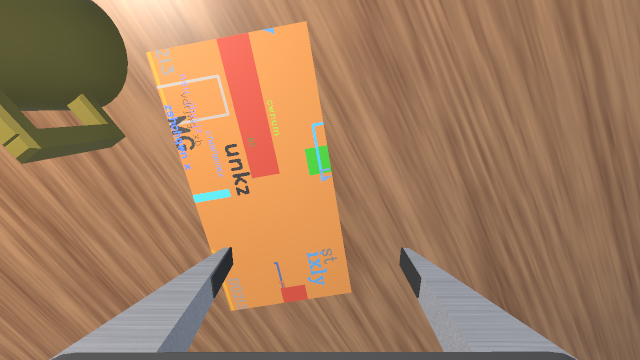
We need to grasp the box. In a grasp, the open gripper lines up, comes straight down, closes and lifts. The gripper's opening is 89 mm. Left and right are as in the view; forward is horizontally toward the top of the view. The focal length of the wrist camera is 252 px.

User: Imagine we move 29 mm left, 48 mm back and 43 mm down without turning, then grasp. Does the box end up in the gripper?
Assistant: No.
